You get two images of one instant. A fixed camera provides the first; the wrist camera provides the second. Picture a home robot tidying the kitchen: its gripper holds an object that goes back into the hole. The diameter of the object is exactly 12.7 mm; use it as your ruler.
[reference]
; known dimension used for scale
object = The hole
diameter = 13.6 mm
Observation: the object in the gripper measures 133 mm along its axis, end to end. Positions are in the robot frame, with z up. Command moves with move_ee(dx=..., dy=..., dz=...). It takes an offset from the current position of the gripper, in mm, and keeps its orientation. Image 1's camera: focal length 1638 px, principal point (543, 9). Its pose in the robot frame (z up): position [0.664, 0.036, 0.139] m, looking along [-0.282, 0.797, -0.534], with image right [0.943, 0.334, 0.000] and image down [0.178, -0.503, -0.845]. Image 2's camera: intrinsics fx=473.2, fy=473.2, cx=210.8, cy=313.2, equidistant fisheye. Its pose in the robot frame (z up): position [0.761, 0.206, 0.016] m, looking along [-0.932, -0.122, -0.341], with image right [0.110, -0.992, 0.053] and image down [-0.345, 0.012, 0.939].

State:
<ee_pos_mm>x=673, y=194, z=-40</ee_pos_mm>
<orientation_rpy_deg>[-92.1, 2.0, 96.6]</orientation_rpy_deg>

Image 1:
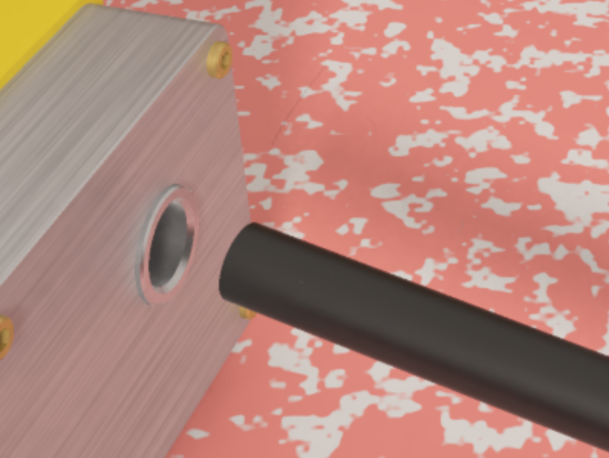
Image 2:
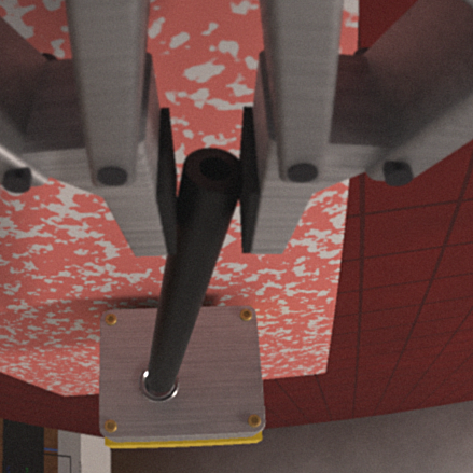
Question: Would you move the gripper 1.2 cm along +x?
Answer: move_ee(dx=12, dy=0, dz=0)
